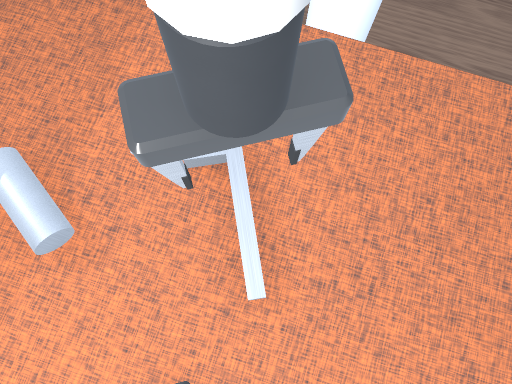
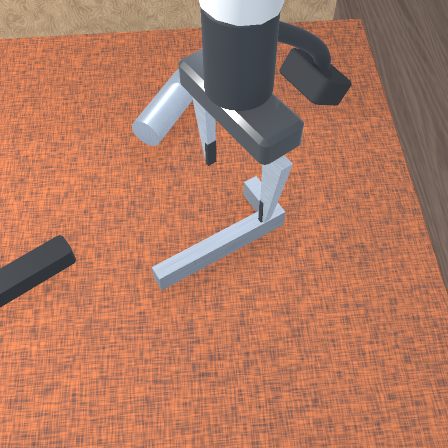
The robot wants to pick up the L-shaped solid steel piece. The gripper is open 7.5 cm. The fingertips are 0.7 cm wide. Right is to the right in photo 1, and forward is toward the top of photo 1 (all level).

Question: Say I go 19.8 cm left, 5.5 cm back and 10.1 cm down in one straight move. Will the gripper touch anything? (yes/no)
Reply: yes
